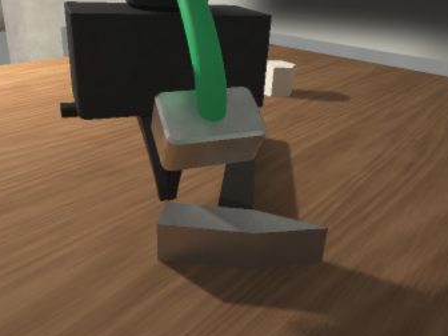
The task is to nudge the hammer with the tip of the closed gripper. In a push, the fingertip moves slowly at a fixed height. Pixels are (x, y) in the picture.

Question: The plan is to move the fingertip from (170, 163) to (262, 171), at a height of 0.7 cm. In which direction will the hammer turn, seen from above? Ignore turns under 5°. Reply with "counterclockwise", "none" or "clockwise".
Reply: clockwise
